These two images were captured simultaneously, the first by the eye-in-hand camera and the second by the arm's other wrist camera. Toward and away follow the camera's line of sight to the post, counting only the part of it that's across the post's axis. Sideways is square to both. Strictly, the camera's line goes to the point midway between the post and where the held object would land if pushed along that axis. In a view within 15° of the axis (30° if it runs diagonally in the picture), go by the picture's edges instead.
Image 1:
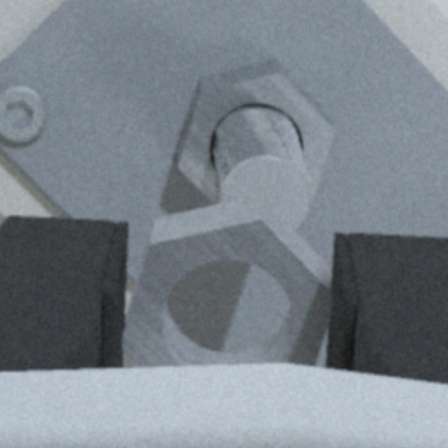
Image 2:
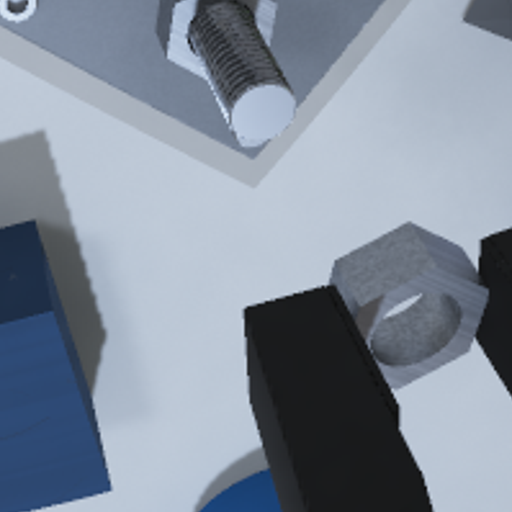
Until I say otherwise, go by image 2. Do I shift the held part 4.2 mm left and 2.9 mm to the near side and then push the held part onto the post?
Yes. It's already straight, so go ahead.
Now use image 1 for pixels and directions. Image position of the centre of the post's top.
[265, 201]
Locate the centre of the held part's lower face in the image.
[228, 293]
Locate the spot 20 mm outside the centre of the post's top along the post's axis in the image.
[274, 255]
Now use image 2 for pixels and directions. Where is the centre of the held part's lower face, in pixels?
[389, 283]
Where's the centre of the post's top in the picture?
[263, 113]
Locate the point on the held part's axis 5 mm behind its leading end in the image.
[405, 310]
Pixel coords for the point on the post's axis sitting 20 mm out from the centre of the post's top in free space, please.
[305, 198]
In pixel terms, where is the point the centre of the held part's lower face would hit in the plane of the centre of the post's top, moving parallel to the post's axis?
[298, 113]
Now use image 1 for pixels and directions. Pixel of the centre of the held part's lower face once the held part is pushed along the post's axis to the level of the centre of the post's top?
[218, 185]
